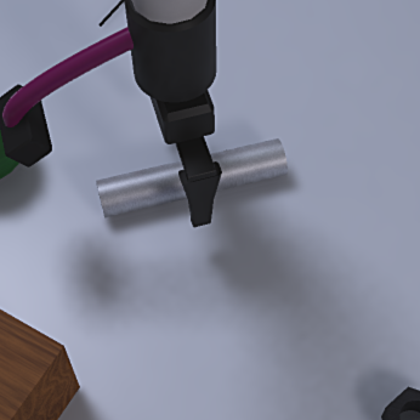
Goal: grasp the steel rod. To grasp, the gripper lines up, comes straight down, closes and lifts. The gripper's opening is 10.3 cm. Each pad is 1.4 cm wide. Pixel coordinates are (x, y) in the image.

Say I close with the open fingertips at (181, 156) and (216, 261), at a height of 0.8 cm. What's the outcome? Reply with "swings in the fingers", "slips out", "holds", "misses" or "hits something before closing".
holds
